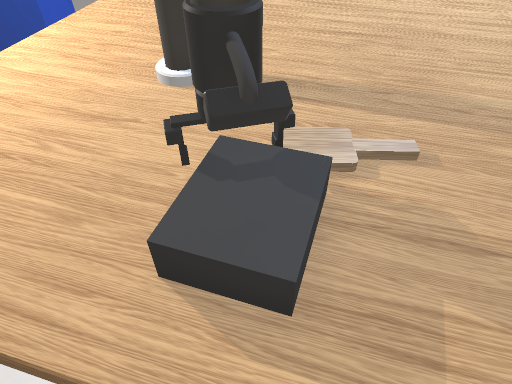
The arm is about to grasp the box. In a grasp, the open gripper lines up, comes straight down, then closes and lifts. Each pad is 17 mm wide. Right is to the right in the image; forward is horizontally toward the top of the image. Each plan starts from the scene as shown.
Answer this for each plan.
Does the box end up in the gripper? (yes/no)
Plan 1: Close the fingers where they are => no
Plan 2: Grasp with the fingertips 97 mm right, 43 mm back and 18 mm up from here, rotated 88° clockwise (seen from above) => no
